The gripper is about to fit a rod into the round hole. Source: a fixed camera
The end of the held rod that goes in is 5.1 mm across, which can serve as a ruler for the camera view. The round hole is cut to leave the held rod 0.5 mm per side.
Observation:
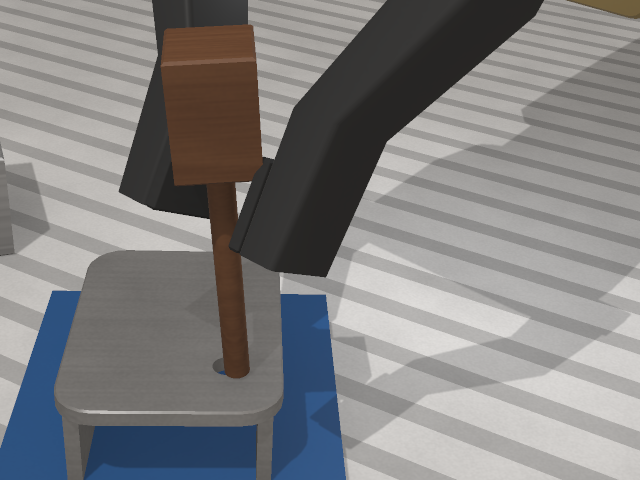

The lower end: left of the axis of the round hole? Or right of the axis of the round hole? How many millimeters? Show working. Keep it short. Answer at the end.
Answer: Lower end at [237, 371], round hole at [227, 366]
Gap along the axis ≈ 0.4 mm
Pushed straight in, it lands at [237, 373]
Its miss has a component of 10.1 px right
Scale that way ≈ 5.0 px/mm
Offset = 10.1 / 5.0 = 2.0 mm
Final answer: Right, 2.0 mm
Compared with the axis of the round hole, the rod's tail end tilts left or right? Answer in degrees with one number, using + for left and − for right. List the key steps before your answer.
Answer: Lower end at [237, 371]
50 mm back along its center line: [218, 150]
If it were straight, that would be at [240, 142]
The difference has a component of 22.7 px left
At about 5.77 px/mm, that's 22.7 / 5.77 = 3.9 mm
Its tail end leans asin(3.9 / 50) = 4° that way, so its lower end points right
Final answer: 4
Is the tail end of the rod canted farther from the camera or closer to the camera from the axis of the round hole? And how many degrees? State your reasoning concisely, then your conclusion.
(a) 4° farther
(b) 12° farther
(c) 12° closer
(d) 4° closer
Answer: If it were straight, the rod would be seen about 53° from end-on
It's seen about 49° from end-on
Its tail end leans 53 - 49 = 4° closer to the camera, so its lower end points farther from the camera
Final answer: d
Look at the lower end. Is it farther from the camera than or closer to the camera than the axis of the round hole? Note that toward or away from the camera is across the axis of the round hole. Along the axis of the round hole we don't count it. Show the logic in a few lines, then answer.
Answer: Lower end at [237, 371], round hole at [227, 366]
Gap along the axis ≈ 0.4 mm
Pushed straight in, it lands at [237, 373]
Its miss has a component of 7.1 px closer to the camera
Scale that way ≈ 3.01 px/mm
Offset = 7.1 / 3.01 = 2.4 mm
Final answer: Closer
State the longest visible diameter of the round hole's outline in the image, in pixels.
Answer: 30 px
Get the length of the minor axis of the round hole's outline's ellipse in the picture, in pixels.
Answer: 18 px
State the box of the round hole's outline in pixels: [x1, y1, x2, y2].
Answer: [212, 357, 242, 374]
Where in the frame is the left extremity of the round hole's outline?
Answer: [212, 366]
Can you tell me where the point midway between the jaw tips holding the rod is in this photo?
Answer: [220, 233]
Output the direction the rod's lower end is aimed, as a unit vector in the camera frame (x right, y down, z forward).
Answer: [0.02, 0.84, 0.55]
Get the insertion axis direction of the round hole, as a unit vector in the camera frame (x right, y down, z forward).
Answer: [-0.06, 0.87, 0.49]
